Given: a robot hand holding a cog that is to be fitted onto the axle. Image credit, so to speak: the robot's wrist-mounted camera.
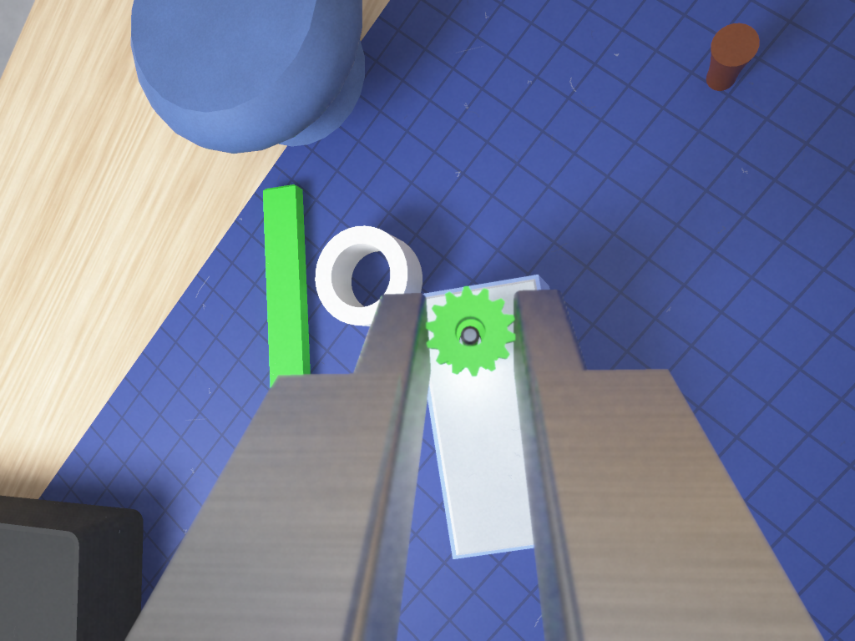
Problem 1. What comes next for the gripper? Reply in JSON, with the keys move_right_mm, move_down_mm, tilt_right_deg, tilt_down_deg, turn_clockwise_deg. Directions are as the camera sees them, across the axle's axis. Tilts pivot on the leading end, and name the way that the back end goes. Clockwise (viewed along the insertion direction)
{"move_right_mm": -0.3, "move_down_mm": -0.4, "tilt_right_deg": 1, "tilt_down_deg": 0, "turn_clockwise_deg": 0}
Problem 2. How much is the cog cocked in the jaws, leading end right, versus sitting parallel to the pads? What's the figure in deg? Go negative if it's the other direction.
0.0
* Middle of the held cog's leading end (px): (471, 333)
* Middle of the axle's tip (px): (470, 335)
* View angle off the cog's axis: 3.6 degrees
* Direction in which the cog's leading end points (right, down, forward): [0.09, 0.08, 0.99]
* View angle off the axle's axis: 3.3 degrees
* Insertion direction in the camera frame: [0.07, 0.08, 0.99]
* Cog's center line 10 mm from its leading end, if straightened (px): (471, 331)
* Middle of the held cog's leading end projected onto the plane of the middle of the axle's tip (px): (471, 336)
